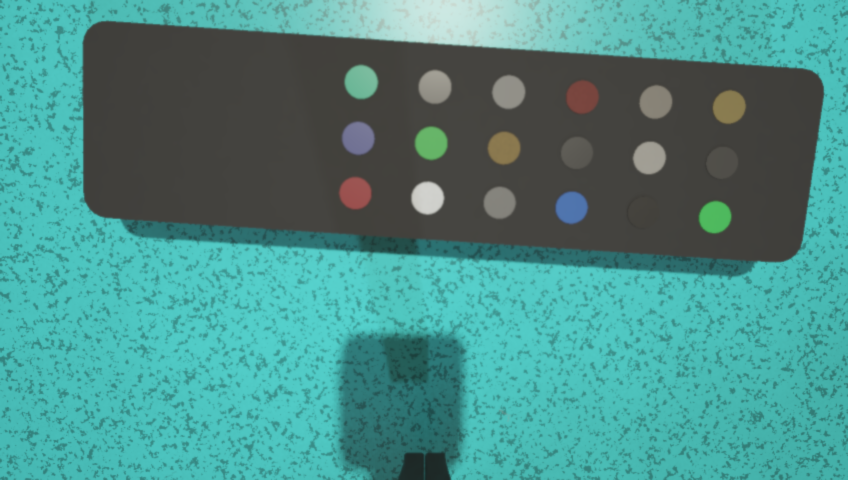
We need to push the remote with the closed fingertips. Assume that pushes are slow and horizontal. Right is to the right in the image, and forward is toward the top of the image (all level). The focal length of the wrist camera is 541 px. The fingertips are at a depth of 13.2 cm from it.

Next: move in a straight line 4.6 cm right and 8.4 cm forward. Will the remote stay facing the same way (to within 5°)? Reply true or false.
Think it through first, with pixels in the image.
The push goes from (424, 476) to (626, 126).
In the image, it goes mostly up.
The center of mass is at (447, 146).
The push's line passes right of the center of mass.
Pushing up, right of the center of mass, turns it counterclockwise.
Answer: false
